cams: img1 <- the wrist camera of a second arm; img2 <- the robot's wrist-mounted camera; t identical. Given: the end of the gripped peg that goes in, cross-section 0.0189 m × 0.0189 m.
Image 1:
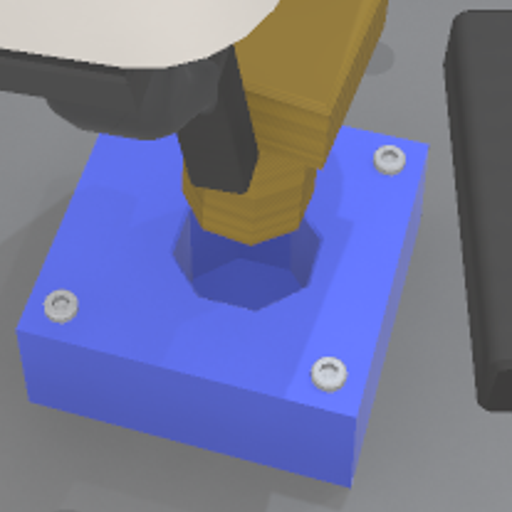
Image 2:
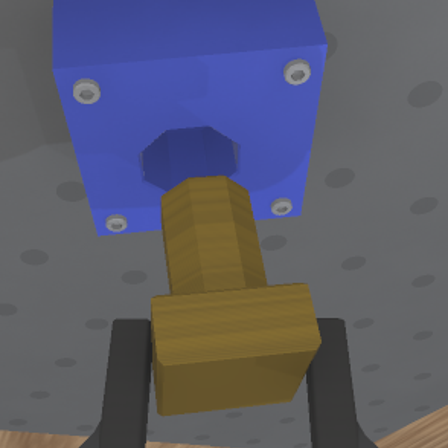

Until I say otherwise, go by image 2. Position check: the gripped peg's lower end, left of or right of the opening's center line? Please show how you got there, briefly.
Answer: Leading end at [203, 201], opening at [190, 164]
Gap along the axis ≈ 11.2 mm
Pushed straight in, it lands at [198, 162]
Its miss has a component of 8.0 px right
Scale that way ≈ 4.4 px/mm
Offset = 8.0 / 4.4 = 1.8 mm
Final answer: right
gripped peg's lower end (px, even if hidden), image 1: [247, 194]
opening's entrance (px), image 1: [246, 245]
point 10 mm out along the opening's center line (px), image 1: [246, 208]
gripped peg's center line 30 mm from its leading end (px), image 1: [258, 67]
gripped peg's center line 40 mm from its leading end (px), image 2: [231, 371]
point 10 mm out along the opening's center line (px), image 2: [194, 198]
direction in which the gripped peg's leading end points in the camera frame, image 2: [-0.14, -0.88, 0.46]
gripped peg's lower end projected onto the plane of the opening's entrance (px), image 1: [248, 235]

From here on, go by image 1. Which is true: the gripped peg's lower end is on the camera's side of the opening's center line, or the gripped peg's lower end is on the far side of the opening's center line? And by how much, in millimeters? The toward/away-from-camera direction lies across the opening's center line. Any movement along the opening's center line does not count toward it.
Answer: far side, 1.8 mm

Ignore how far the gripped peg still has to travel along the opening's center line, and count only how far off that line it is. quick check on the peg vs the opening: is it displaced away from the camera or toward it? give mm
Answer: away from the camera, 1.8 mm
